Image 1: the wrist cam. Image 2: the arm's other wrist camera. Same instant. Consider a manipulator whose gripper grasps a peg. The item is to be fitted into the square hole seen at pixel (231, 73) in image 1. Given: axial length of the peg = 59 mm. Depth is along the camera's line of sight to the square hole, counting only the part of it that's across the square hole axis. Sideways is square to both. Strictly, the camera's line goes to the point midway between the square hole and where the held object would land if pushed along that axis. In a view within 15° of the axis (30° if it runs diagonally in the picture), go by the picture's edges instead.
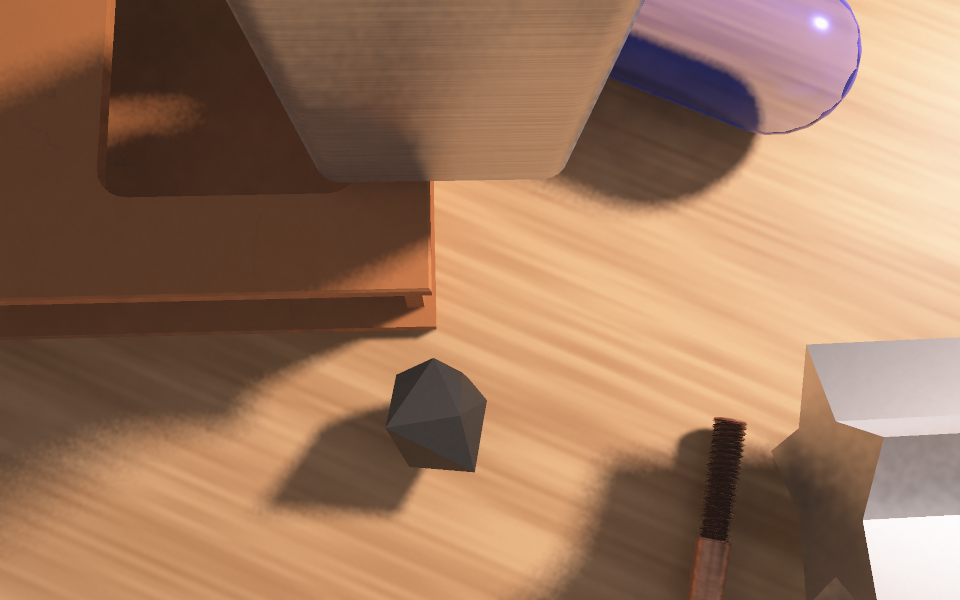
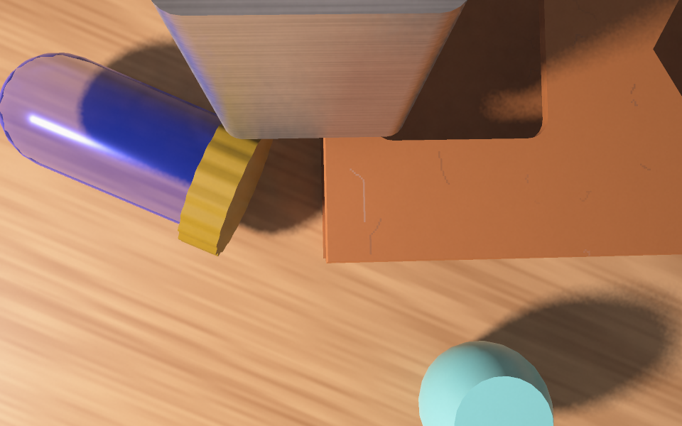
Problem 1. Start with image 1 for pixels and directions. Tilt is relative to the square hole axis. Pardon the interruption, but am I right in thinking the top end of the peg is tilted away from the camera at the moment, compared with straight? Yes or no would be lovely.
No

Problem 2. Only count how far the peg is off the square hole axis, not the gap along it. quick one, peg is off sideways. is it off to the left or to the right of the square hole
to the right

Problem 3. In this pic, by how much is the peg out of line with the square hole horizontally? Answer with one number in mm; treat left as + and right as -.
-30.6 mm
